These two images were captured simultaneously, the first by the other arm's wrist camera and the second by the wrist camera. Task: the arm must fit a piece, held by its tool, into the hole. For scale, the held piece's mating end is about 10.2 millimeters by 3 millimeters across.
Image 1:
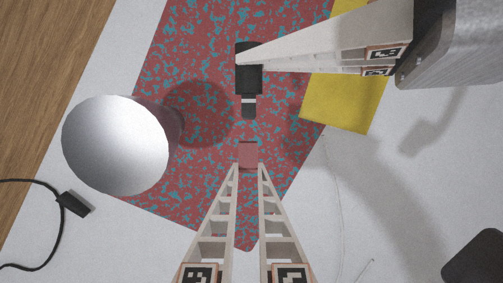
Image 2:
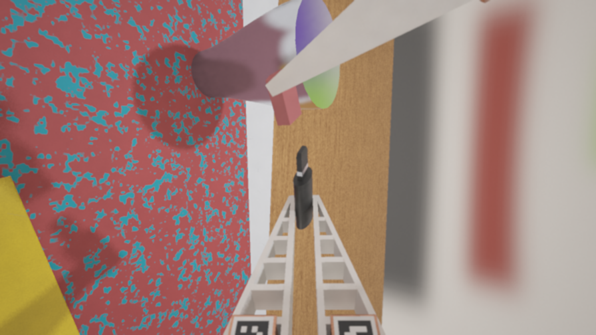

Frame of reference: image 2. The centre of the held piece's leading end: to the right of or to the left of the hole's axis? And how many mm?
2.4 mm right
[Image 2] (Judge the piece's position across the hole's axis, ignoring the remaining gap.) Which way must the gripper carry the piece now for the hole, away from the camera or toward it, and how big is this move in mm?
Away from the camera, 2.1 mm.
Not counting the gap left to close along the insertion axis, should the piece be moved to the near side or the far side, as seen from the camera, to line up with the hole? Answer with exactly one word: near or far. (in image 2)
far
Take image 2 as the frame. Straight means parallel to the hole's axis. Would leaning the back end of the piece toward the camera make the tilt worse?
No
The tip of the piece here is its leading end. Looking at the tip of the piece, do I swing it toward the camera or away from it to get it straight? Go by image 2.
Away
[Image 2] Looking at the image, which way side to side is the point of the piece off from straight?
Right
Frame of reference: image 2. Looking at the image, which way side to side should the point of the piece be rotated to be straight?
Left
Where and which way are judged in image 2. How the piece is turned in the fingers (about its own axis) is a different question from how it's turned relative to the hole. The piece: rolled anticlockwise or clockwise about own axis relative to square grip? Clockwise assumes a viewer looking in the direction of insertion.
anticlockwise
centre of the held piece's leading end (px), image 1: (248, 119)
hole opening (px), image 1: (248, 141)
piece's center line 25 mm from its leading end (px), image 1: (248, 83)
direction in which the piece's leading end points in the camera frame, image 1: [0.00, 1.00, 0.04]
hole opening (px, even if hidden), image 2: (289, 119)
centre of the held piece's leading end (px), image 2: (301, 149)
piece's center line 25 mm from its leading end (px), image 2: (303, 185)
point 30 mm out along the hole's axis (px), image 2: (301, 168)
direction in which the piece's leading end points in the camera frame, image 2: [-0.04, -0.82, -0.57]
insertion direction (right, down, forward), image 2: [-0.21, -0.84, -0.50]
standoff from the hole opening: 17.0 mm
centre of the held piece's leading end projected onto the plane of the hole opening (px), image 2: (294, 119)
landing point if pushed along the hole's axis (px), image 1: (248, 142)
